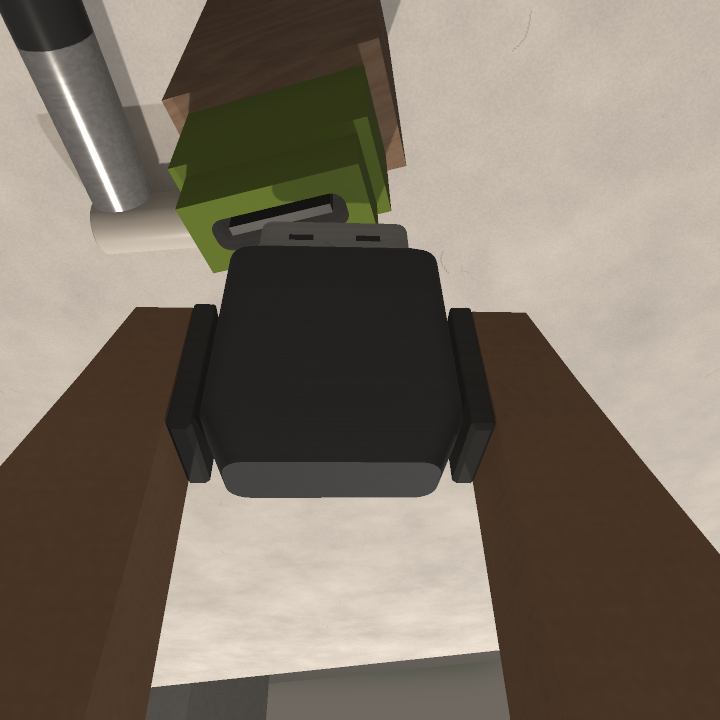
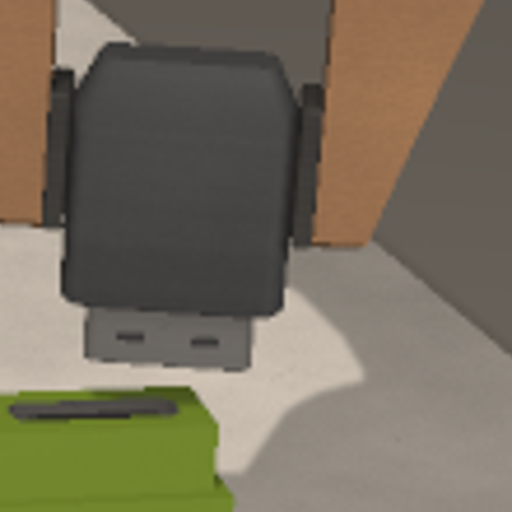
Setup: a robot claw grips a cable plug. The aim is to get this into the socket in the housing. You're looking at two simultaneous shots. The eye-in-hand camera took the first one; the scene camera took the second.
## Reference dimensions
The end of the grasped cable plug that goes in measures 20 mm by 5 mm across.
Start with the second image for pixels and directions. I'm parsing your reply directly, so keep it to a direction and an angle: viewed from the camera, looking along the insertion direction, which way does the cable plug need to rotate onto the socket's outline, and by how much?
counterclockwise 17°
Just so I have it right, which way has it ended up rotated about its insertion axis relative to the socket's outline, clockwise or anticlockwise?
Clockwise
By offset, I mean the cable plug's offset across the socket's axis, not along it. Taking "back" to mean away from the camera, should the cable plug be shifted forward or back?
forward
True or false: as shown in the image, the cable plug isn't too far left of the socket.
True
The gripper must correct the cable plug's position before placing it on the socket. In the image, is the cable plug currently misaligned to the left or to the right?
To the right
